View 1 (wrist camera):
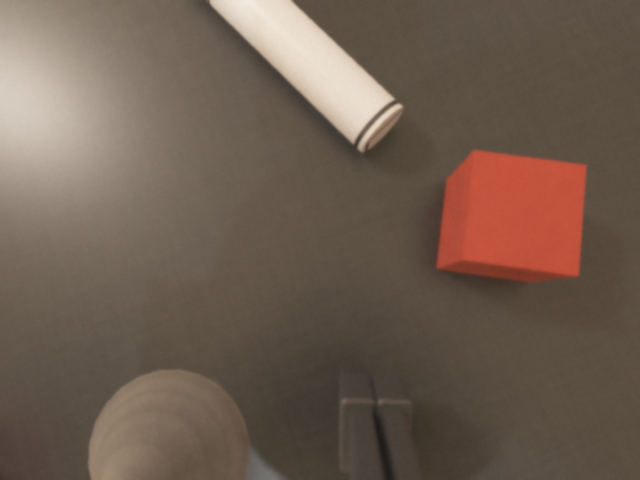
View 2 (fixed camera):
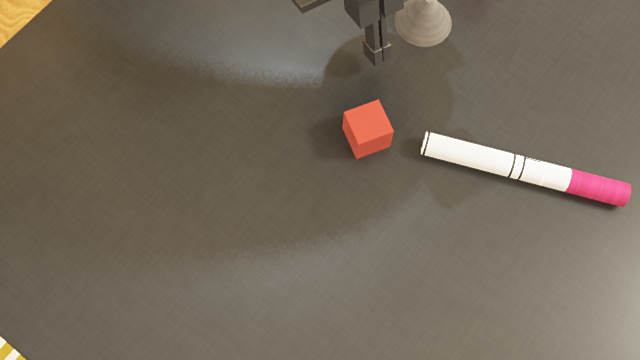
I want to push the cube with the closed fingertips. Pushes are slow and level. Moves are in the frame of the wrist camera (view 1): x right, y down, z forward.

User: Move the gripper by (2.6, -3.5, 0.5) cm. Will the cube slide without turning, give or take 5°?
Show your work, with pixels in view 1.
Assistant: The push goes from (369, 405) to (475, 252).
In view 1, it goes mostly up.
The center of mass is at (504, 222). Projected to the push's height, it's at (511, 218).
The push's line passes left of the center of mass.
Pushing up, left of the center of mass, turns it clockwise.
Answer: No.
